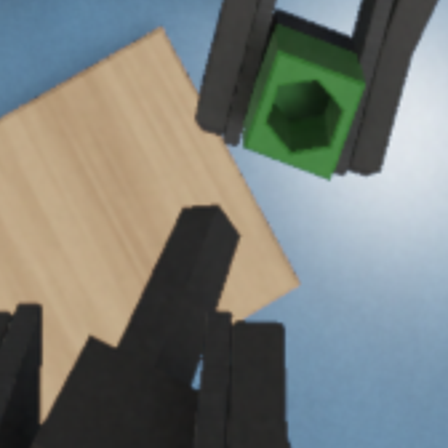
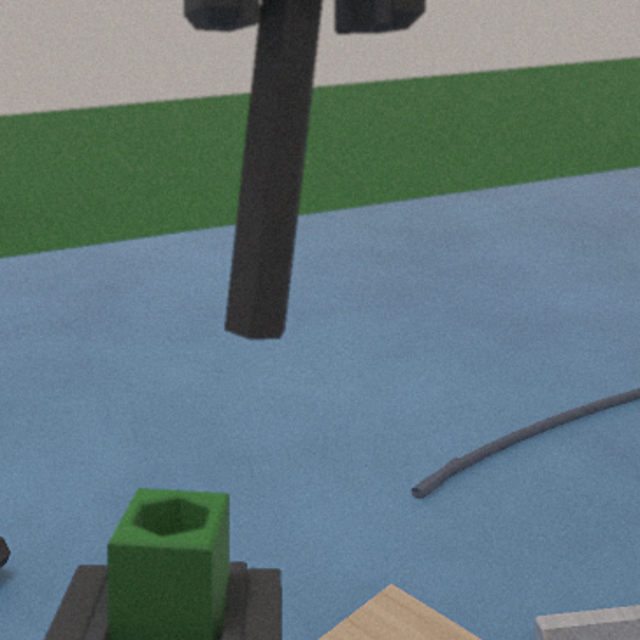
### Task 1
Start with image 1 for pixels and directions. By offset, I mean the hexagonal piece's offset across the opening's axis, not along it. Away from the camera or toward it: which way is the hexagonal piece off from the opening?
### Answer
away
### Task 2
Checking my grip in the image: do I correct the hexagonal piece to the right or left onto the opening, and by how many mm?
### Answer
Right, 11.3 mm
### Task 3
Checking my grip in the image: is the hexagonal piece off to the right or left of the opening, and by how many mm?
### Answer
Left, 11.3 mm
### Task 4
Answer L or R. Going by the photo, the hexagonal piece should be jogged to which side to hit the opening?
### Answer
R
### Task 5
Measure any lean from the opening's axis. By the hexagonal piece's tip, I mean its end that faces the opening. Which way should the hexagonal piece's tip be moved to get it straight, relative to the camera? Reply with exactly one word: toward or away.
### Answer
toward
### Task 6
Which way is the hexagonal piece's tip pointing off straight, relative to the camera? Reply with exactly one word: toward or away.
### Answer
away
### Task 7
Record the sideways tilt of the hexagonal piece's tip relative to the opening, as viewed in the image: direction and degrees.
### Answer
Right, 6°
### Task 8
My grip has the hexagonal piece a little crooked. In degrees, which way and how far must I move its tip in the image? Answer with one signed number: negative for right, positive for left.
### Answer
6°
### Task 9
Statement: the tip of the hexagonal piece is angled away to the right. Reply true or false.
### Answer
true
